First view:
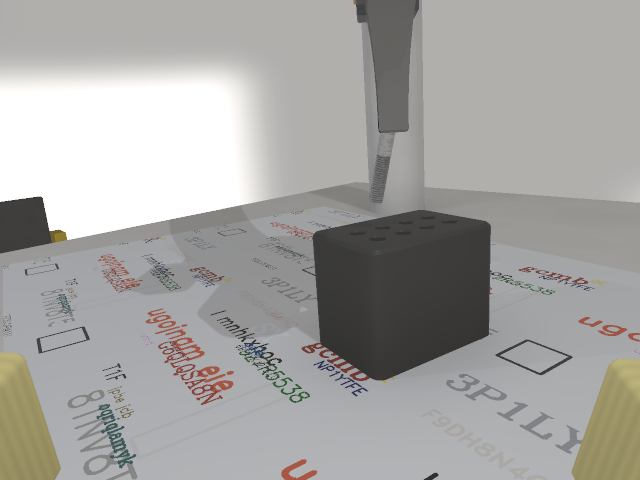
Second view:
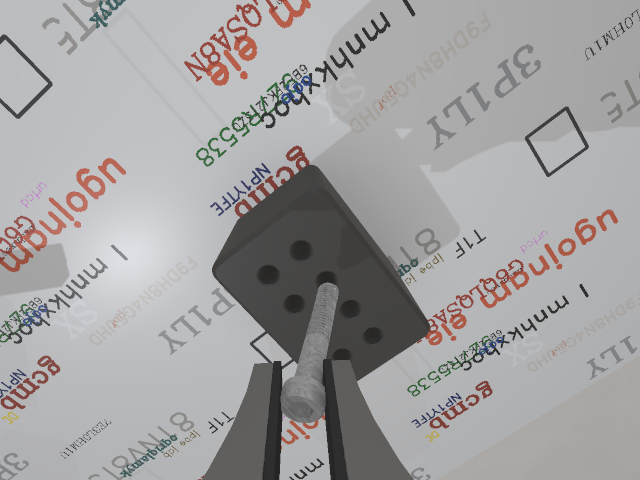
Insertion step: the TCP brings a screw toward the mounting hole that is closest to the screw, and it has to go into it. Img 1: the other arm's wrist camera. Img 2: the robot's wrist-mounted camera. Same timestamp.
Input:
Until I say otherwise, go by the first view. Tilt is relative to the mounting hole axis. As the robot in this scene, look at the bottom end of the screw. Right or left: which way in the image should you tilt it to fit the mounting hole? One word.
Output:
right

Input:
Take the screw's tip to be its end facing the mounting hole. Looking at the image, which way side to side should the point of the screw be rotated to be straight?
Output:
Right

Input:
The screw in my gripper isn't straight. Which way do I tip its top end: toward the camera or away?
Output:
Away from the camera.
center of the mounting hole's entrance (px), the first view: (382, 227)
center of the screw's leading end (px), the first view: (375, 201)
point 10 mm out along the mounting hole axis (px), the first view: (381, 204)
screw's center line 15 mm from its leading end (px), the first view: (381, 166)
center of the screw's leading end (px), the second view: (328, 290)
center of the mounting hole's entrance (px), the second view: (326, 281)
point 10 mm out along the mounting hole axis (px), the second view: (329, 295)
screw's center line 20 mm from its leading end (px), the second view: (316, 341)
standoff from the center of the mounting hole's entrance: 12 mm
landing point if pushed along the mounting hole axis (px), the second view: (325, 274)
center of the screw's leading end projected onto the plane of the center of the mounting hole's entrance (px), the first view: (376, 227)

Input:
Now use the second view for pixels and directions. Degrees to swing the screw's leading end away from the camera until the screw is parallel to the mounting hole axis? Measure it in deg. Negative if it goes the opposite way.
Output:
9.2
